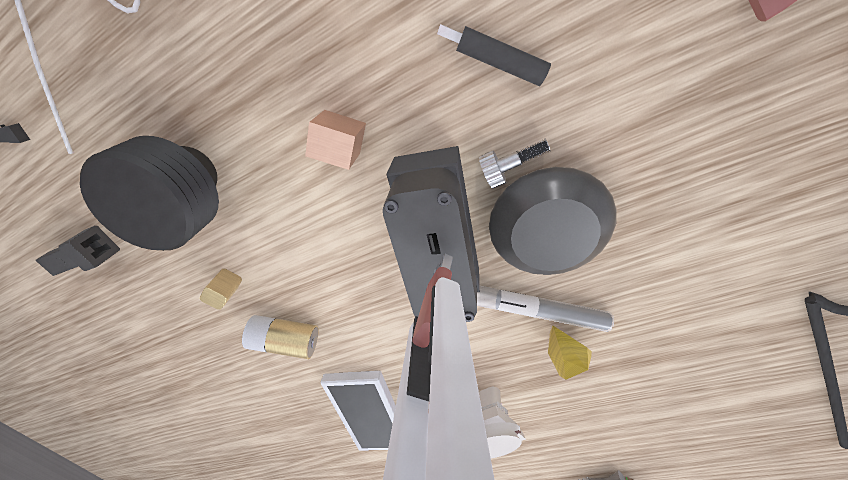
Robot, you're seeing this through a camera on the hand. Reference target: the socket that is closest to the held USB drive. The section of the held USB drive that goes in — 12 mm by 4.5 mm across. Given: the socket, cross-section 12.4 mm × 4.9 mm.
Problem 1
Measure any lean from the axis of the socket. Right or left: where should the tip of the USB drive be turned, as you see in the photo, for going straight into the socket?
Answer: left
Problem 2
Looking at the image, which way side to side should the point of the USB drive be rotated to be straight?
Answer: Left
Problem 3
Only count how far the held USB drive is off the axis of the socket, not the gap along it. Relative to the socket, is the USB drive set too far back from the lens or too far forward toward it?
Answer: Too far back from the lens, 6.0 mm.
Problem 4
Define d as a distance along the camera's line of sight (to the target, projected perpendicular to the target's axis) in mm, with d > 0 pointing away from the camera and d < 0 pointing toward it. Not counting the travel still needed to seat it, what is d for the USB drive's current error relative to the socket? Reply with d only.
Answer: 6.0
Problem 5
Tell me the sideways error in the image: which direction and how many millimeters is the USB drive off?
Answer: Right, 6.0 mm
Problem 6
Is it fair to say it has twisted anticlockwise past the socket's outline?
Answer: No
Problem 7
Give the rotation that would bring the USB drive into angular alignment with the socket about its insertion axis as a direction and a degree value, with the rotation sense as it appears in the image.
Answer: anticlockwise 36 deg
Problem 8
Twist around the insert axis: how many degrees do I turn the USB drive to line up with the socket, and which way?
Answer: 36°, counterclockwise
